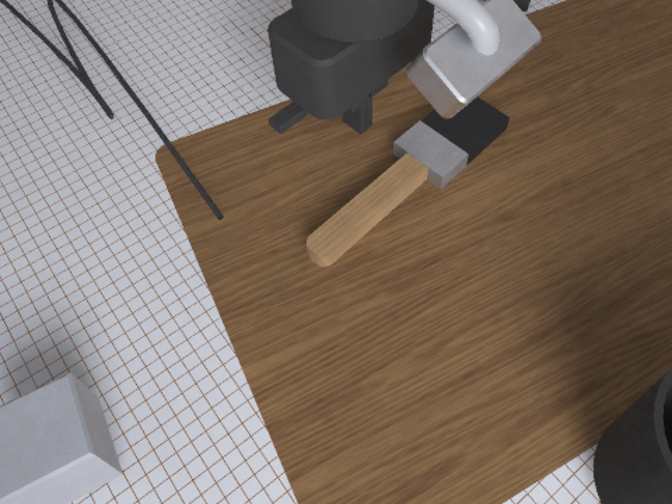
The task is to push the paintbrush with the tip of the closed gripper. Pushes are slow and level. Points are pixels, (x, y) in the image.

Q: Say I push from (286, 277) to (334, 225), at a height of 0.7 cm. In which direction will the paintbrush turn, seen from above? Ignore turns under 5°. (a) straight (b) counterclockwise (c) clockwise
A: a
